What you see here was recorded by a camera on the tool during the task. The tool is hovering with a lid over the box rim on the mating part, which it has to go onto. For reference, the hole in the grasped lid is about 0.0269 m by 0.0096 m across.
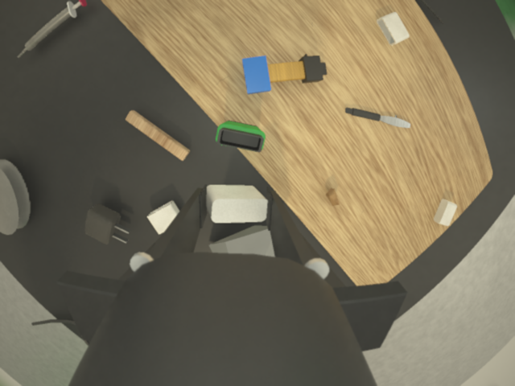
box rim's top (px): (240, 140)
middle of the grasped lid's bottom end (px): (230, 195)
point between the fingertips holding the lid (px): (236, 200)
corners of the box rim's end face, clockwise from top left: (219, 128), (264, 137), (260, 152), (216, 143)
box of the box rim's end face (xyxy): [216, 128, 264, 152]
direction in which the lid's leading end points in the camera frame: [-0.35, -0.36, 0.87]
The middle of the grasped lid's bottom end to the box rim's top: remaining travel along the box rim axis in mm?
Can't tell exactly when looking along the axis: probably 0 to 10 mm. A side view would help.
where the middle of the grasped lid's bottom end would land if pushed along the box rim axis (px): (230, 193)
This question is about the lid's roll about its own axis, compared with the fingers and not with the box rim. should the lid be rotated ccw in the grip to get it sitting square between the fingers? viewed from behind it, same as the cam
yes
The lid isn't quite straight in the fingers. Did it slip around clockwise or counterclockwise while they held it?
It slipped around clockwise, 5 degrees.
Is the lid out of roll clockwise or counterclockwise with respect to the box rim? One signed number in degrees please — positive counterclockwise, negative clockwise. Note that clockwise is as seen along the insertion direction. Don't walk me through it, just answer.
5
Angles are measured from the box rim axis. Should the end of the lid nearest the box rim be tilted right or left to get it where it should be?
right
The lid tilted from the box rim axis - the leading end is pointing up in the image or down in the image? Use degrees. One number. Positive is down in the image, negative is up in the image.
-4
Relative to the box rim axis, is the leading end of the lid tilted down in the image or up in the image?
up
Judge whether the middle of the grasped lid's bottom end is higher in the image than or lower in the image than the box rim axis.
lower
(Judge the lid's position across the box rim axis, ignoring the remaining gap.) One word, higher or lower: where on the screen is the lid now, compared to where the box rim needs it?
lower
